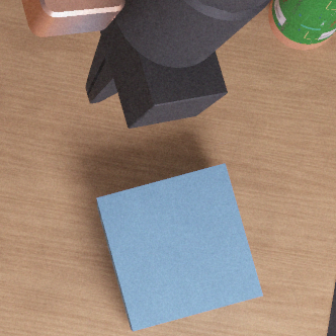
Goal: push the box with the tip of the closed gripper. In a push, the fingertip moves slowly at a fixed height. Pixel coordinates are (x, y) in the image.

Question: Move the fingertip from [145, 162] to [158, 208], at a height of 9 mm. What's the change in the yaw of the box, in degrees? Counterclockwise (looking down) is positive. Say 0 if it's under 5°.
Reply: 0
